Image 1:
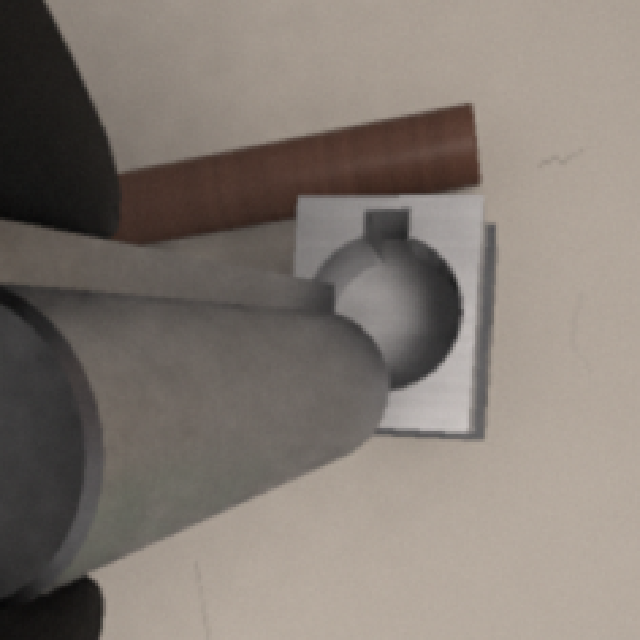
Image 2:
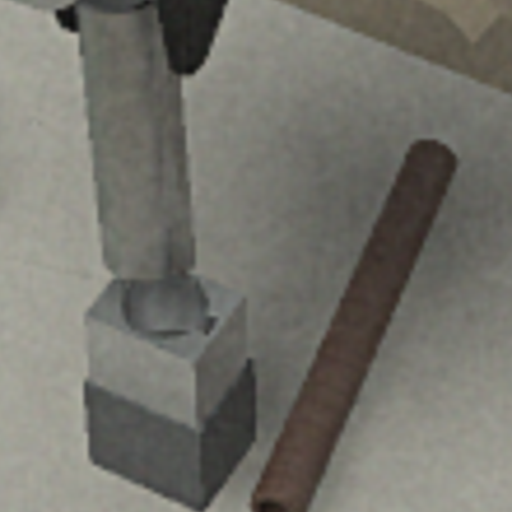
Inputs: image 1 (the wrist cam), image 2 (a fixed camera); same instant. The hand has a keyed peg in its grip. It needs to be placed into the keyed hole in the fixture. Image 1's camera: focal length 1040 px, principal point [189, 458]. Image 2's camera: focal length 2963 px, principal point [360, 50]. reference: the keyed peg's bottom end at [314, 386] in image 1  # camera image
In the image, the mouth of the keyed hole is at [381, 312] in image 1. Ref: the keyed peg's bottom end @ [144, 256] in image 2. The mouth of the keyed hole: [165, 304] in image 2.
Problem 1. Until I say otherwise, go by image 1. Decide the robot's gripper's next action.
Tilt the keyed peg's tail end 5.0° to the right and 4.7° toward the top of the picture, pivoting on its tip. Shift the keyed peg 6.7 mm to the right and 8.0 mm toward the top of the picture. Then guide it straight in.
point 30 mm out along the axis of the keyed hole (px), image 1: [339, 272]
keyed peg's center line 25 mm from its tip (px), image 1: [237, 399]
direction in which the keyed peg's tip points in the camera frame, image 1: [0.37, -0.11, 0.92]
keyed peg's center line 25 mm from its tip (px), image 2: [134, 159]
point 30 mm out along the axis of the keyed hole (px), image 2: [159, 201]
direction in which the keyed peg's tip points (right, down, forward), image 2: [0.03, 0.78, 0.62]
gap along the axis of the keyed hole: 3.4 mm
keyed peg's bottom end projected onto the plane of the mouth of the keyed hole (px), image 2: [145, 267]
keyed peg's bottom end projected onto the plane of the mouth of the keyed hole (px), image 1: [319, 387]
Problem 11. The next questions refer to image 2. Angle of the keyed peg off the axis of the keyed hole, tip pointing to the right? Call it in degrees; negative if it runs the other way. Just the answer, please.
+1.5
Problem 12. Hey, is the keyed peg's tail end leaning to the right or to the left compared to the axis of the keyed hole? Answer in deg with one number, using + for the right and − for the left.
-1.5
